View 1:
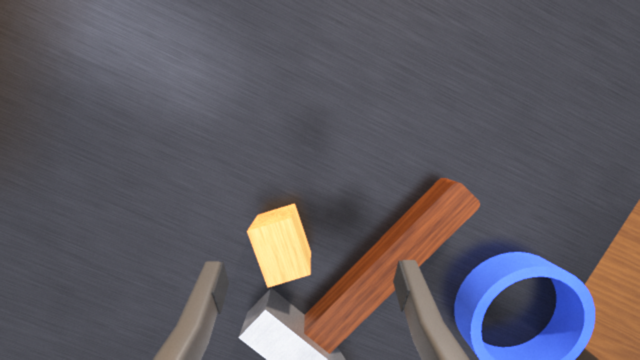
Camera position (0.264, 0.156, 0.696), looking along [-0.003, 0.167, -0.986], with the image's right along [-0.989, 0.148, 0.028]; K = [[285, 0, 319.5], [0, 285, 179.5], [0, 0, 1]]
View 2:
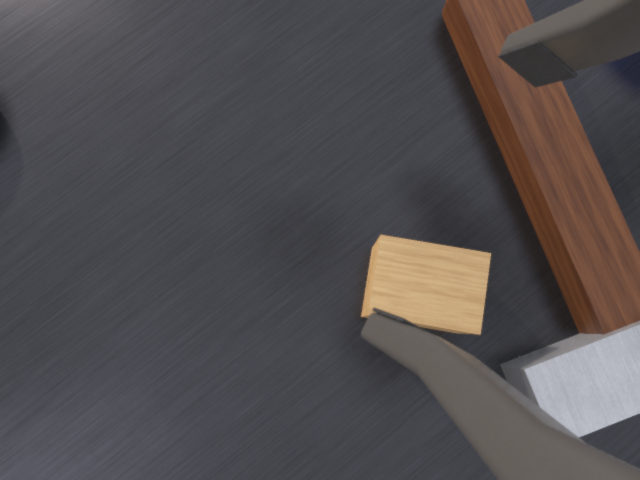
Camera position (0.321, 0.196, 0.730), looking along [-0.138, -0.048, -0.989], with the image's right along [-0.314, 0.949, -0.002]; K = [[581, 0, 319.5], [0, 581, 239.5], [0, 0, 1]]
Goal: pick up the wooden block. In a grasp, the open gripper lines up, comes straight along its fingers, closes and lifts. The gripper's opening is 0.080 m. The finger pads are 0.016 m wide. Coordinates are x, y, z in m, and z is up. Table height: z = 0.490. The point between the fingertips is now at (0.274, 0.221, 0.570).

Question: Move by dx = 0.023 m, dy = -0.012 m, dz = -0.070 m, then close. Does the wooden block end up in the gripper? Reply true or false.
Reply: true

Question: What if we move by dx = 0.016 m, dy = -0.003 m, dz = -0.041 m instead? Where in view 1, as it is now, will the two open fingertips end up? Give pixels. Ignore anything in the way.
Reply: (218, 239) and (349, 238)

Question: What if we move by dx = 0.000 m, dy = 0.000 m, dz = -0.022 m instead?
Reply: (238, 252) and (383, 251)

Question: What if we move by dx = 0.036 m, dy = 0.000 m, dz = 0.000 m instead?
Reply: (151, 284) and (321, 282)

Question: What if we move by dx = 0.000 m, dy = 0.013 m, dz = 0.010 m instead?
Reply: (225, 309) and (404, 307)

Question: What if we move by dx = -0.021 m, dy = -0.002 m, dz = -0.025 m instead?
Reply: (275, 241) and (418, 240)

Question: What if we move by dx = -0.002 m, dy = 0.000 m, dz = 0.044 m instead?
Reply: (190, 339) and (439, 335)

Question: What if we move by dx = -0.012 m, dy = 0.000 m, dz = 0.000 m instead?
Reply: (252, 268) and (420, 267)
